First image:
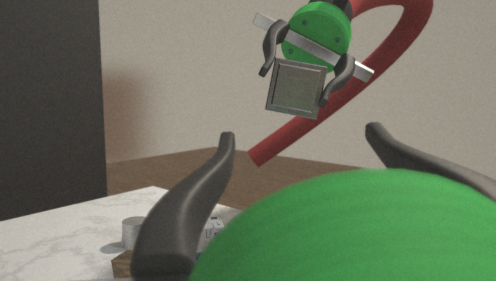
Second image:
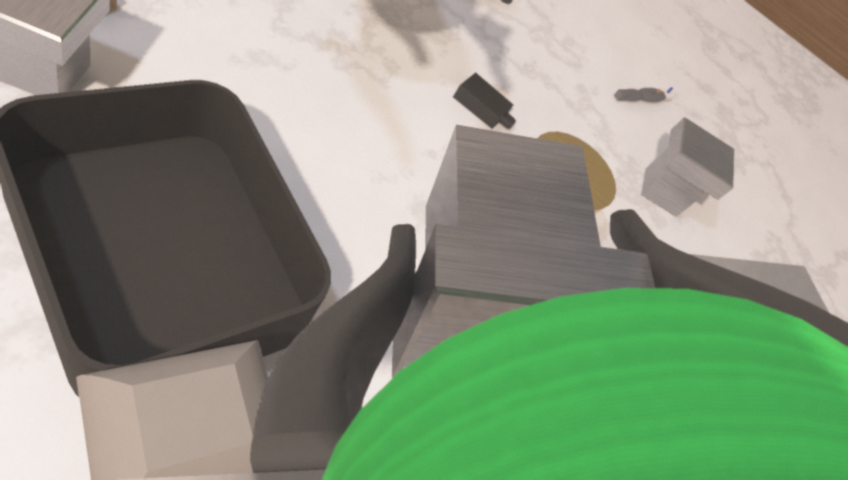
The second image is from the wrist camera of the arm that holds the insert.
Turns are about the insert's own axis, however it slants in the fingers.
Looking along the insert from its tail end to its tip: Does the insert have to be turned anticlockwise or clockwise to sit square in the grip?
anticlockwise

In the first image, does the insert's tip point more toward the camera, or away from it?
toward

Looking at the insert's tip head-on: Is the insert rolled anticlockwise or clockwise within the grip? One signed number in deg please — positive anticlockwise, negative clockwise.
17

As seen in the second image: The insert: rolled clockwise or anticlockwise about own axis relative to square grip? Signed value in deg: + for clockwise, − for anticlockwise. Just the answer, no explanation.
17

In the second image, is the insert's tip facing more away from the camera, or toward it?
away

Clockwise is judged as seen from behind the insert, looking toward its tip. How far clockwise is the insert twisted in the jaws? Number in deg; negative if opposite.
17
